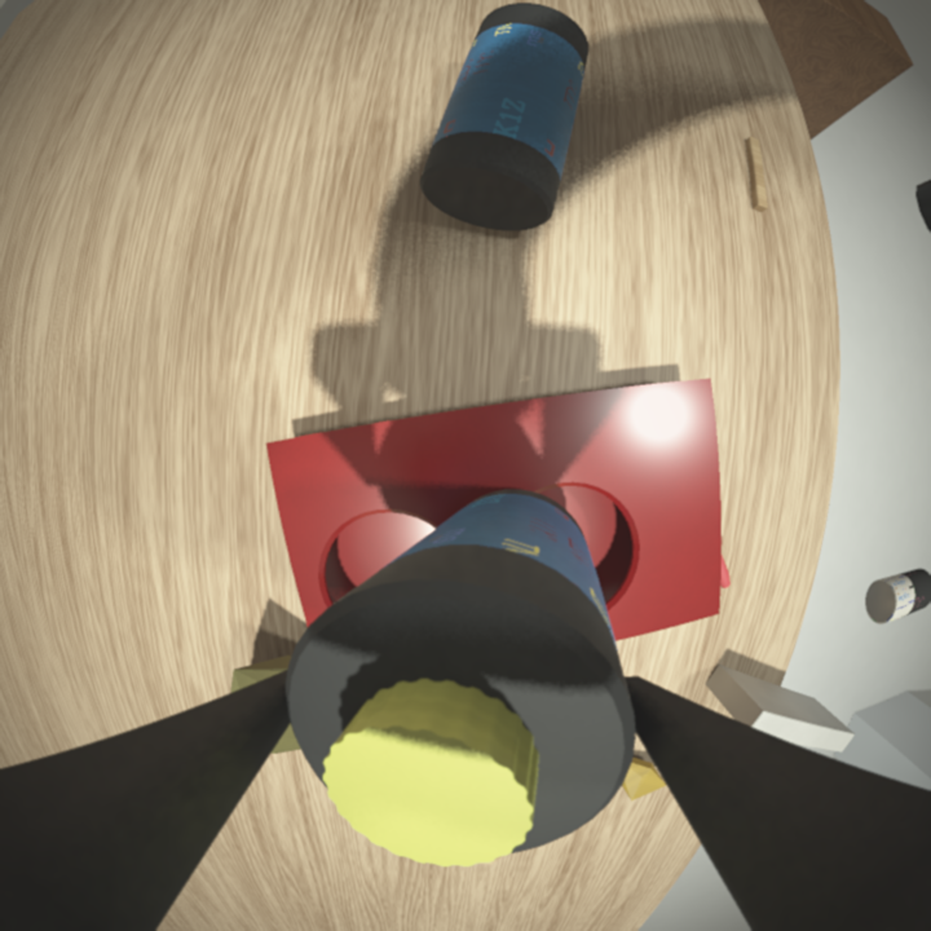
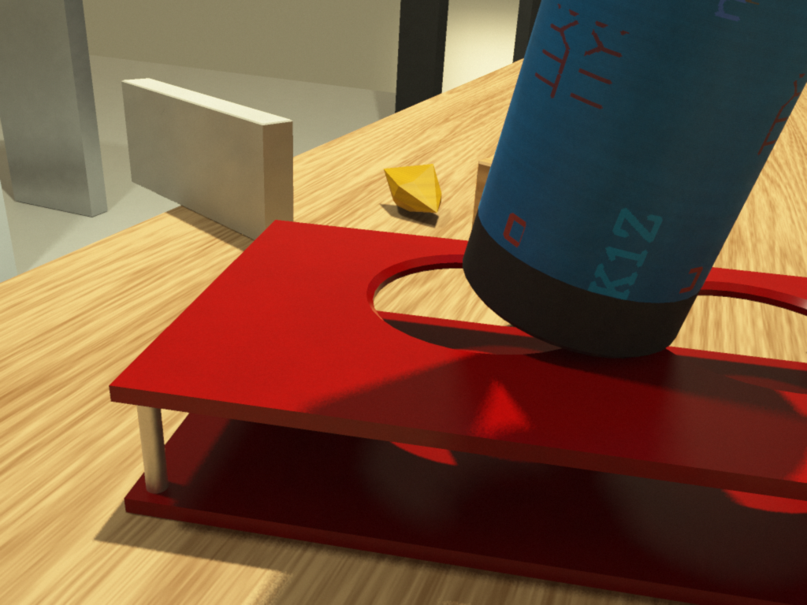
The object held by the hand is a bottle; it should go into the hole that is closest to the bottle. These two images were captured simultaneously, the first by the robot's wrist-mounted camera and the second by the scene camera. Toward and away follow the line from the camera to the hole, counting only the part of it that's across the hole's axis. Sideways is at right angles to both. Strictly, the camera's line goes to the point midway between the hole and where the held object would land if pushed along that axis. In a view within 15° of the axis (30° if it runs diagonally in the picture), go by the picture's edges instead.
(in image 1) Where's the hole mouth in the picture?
[567, 559]
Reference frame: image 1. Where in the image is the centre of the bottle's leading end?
[514, 561]
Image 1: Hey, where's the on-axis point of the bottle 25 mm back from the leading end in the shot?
[508, 581]
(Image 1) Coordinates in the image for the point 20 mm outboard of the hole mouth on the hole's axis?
[578, 575]
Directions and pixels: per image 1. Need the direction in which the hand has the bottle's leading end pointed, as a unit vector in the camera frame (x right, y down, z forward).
[0.20, -0.06, 0.98]
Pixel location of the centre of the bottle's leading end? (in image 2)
[566, 295]
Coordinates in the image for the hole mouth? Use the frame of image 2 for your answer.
[482, 297]
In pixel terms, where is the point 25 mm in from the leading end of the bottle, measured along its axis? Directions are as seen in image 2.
[600, 212]
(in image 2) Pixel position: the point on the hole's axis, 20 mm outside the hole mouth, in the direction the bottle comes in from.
[489, 230]
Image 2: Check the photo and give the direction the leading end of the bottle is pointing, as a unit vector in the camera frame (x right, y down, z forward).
[-0.22, 0.83, 0.51]
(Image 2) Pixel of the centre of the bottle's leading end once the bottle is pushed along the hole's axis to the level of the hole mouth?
[563, 313]
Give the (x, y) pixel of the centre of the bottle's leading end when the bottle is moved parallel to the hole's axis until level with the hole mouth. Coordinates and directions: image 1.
[513, 557]
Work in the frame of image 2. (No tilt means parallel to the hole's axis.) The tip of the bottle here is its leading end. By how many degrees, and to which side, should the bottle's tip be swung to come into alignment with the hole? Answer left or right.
11 degrees, right
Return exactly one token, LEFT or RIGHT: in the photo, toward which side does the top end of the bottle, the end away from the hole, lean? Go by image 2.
RIGHT
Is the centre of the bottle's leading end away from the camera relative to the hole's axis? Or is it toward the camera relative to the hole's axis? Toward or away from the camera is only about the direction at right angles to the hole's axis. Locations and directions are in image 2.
Toward
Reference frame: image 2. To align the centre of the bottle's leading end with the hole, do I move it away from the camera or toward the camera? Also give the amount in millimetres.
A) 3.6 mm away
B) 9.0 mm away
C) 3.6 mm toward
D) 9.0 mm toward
A
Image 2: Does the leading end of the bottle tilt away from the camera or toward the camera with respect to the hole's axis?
Away
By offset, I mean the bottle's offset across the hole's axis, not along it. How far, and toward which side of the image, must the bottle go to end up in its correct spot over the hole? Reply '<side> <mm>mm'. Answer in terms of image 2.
left 22.7mm
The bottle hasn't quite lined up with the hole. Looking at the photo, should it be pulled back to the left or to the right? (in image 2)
It should be pulled back to the left.
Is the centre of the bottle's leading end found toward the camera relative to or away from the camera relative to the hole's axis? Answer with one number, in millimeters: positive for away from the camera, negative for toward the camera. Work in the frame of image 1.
-11.6
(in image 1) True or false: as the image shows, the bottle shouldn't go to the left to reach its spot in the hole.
True
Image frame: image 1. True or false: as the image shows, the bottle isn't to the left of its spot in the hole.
False
